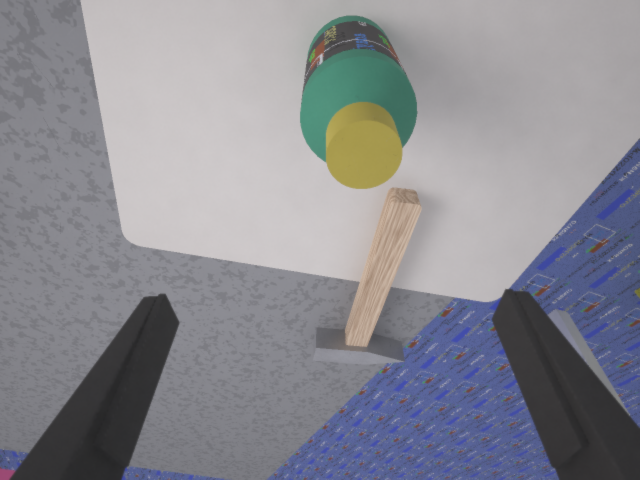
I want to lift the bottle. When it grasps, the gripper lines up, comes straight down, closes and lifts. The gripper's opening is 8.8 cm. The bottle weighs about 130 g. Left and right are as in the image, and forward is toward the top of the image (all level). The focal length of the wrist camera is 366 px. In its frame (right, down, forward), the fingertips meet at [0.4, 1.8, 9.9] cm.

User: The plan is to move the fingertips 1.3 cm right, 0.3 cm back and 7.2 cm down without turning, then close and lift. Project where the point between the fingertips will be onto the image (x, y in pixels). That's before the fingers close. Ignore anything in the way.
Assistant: [361, 175]

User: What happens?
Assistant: It slips out as the fingers close.

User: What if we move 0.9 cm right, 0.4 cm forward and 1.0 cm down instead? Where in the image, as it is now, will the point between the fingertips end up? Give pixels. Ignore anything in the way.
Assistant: [364, 270]

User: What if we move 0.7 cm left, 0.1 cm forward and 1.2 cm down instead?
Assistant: [309, 271]

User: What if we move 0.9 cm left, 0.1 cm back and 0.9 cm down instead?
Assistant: [300, 283]

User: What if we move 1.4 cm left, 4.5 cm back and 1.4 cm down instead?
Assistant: [293, 349]

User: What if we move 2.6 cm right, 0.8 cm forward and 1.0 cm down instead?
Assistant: [427, 259]

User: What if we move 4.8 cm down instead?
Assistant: [331, 202]

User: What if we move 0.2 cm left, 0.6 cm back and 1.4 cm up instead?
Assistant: [324, 363]

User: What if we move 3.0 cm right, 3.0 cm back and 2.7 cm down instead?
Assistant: [407, 299]
